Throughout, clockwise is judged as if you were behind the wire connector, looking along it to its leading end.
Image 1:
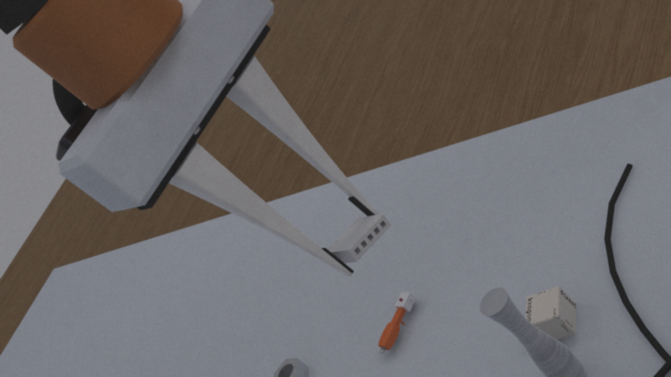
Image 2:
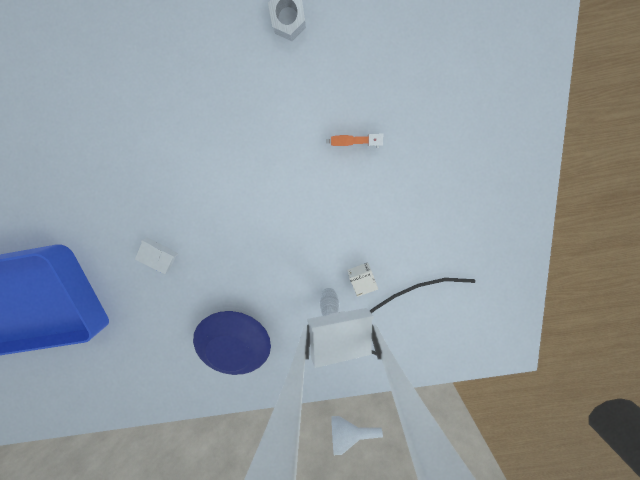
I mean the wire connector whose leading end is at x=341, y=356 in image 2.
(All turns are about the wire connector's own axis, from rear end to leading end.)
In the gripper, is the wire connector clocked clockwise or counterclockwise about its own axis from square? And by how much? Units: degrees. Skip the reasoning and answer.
16° counterclockwise
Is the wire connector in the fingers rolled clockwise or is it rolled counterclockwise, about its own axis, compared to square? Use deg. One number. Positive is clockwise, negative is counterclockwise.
-16
